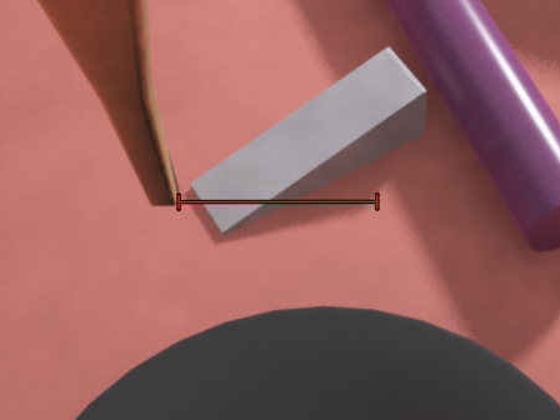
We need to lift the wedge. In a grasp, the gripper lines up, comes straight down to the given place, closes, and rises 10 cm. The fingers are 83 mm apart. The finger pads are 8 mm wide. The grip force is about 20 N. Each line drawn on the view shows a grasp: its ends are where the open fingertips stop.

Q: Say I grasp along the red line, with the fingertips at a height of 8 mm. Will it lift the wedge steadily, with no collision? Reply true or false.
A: false
